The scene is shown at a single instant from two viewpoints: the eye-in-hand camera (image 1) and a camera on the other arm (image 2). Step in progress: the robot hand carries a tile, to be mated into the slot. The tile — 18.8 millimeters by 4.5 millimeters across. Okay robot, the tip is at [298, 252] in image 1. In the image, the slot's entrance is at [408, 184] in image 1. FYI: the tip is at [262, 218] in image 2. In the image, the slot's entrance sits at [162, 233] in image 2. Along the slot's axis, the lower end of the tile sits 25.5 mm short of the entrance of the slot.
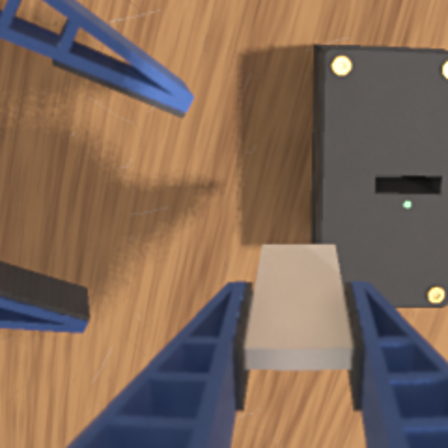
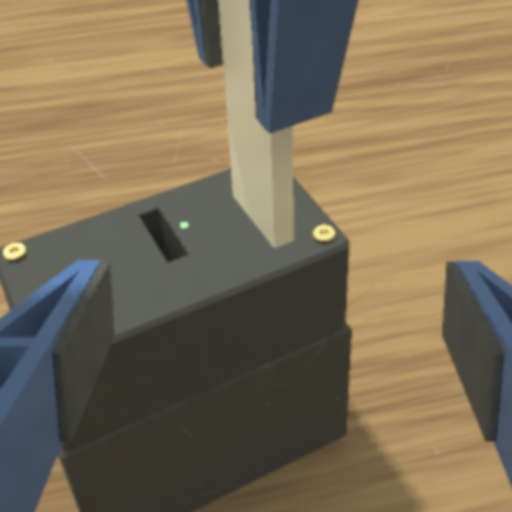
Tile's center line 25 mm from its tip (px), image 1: [298, 289]
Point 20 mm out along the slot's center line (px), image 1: [421, 201]
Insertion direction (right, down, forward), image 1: [0.00, -0.29, 0.96]
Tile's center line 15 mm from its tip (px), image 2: [260, 162]
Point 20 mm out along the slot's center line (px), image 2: [153, 172]
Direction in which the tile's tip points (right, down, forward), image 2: [0.02, 0.77, 0.64]
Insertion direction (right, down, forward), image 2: [0.02, 0.77, 0.64]
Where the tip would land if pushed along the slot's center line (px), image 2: [266, 299]
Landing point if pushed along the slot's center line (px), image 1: [298, 224]

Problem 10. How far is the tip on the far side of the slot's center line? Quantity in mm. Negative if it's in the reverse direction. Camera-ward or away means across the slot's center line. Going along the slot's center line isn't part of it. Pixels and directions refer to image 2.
-26.1

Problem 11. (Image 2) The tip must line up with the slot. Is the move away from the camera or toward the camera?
Away

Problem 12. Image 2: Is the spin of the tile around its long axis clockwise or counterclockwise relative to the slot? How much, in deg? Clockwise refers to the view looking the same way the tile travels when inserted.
1 degree counterclockwise

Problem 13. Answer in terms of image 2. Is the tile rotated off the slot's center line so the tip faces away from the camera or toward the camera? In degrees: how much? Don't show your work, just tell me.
0 degrees
